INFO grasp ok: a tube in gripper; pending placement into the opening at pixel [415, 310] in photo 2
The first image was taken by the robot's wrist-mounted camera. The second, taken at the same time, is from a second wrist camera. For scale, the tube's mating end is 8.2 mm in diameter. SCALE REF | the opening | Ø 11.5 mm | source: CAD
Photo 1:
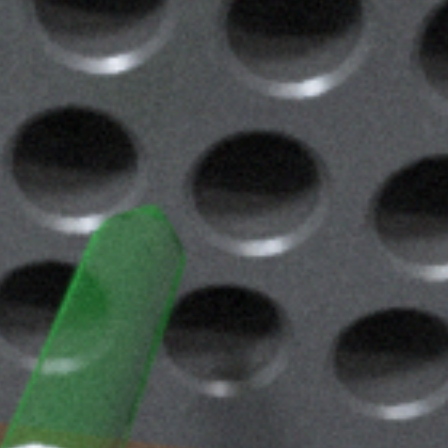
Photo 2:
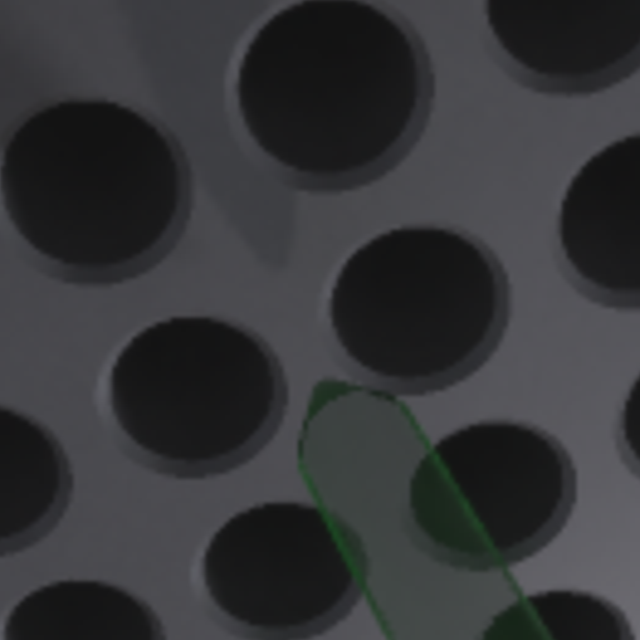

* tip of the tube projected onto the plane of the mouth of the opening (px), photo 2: (317, 347)
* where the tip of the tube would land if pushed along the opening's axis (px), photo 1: (152, 181)

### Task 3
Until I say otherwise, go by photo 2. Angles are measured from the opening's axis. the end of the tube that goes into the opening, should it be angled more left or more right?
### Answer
right

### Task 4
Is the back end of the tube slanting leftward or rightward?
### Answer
It slants rightward.

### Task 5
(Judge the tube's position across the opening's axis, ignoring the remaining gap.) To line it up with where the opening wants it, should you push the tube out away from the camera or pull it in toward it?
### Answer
Pull in

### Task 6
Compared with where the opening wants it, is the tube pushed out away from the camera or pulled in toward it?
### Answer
Pushed out
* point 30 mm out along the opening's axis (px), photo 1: (57, 368)
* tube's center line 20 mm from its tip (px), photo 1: (107, 333)
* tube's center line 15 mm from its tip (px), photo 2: (393, 509)
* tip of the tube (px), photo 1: (152, 214)
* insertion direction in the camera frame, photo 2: [-0.11, -0.69, 0.72]
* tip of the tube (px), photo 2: (326, 392)
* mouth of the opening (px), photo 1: (74, 169)
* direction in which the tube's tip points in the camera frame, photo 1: [0.28, -0.50, 0.82]
